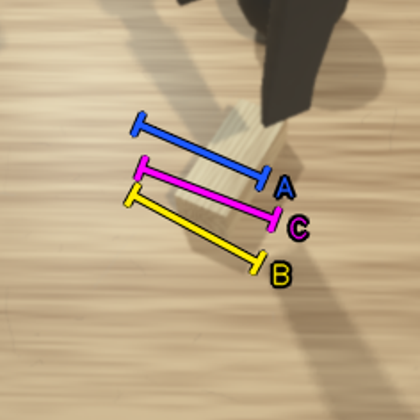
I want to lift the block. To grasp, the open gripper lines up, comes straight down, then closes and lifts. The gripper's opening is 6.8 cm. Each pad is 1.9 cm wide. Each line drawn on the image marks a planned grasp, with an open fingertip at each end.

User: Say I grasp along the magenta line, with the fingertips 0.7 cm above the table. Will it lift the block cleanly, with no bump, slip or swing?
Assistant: Yes
